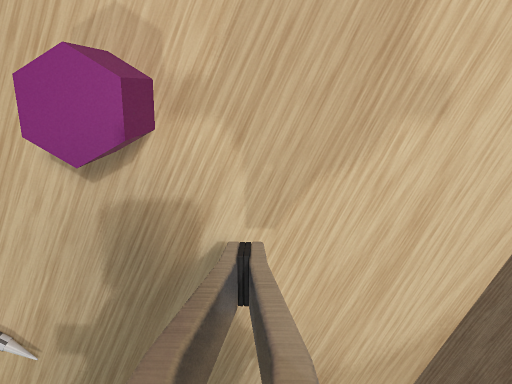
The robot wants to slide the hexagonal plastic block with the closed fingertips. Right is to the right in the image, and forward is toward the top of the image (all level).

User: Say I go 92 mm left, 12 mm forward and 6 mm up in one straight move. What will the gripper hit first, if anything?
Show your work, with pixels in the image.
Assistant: Path of the gripper's tip: [245, 265] to [29, 243]
Height above the table: 32 mm to 38 mm
Nothing is in the way.
Answer: Nothing
